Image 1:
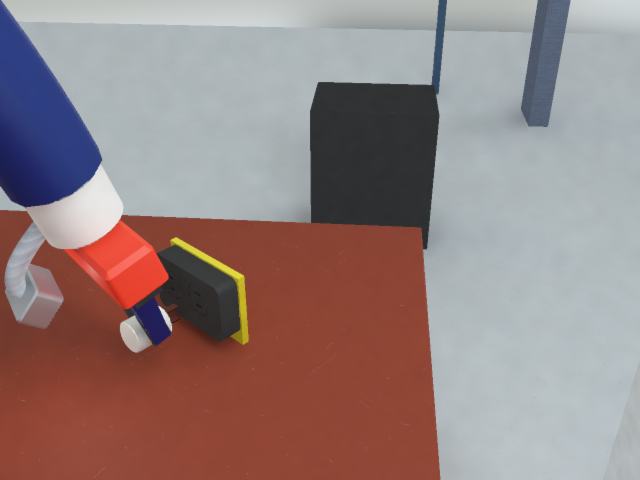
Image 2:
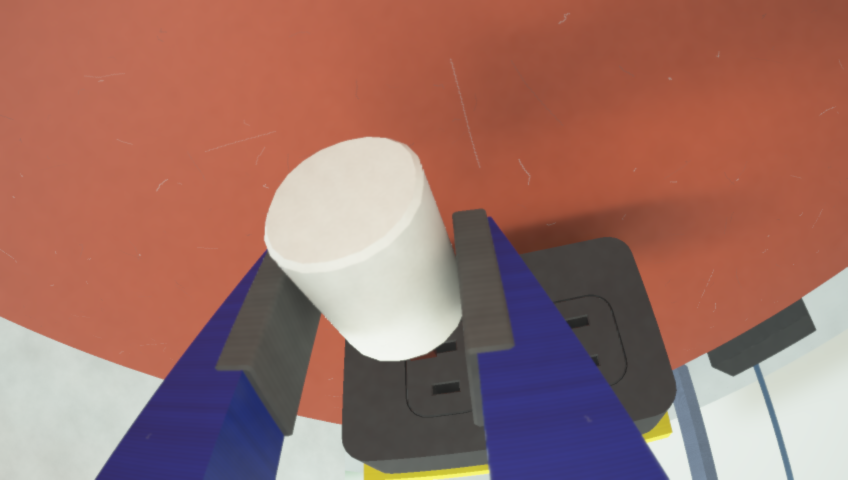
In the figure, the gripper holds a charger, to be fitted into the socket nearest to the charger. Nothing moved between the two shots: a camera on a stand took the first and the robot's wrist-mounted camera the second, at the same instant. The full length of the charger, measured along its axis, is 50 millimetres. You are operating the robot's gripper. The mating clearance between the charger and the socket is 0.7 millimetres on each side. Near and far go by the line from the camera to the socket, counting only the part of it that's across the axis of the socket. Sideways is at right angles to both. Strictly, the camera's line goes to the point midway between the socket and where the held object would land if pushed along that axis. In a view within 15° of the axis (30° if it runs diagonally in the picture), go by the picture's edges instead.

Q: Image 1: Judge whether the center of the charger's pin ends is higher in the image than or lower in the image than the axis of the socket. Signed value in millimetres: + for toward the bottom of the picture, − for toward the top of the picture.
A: 0.0
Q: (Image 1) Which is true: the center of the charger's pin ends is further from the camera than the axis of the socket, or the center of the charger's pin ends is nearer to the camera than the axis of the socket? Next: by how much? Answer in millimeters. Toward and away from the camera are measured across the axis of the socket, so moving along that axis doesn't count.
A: nearer, 0.2 mm
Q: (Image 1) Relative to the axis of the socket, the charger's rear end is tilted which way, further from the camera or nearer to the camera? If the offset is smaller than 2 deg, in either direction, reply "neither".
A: neither
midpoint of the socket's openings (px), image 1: [197, 300]
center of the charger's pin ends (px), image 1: [177, 311]
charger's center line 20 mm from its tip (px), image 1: [158, 321]
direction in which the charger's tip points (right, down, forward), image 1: [0.67, -0.38, 0.64]
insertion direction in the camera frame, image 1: [0.68, -0.38, 0.63]
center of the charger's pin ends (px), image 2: [422, 332]
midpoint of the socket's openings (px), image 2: [444, 367]
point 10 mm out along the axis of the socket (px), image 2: [435, 353]
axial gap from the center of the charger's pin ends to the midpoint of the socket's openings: 22.7 mm
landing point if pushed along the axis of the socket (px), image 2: [443, 367]
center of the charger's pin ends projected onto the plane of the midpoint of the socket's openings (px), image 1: [197, 300]
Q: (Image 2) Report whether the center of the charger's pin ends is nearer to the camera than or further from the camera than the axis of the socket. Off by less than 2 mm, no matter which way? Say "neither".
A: neither
